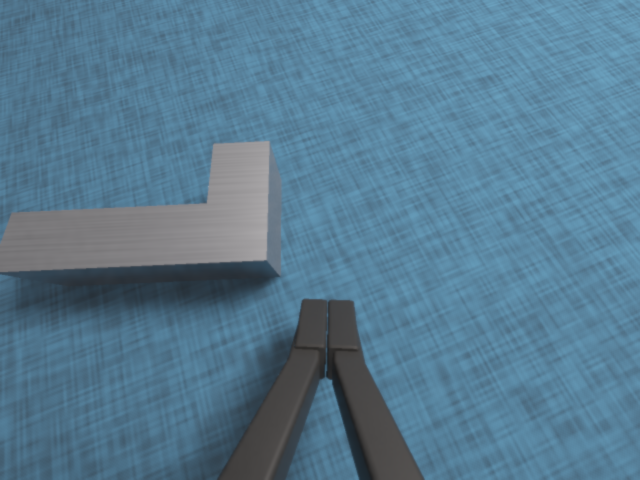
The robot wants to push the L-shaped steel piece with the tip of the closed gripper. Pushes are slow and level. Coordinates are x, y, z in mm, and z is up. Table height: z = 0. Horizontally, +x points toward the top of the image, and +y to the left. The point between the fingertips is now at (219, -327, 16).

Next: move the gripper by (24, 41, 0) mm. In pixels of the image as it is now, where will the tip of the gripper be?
(216, 246)

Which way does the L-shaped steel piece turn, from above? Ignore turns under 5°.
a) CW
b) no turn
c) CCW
c
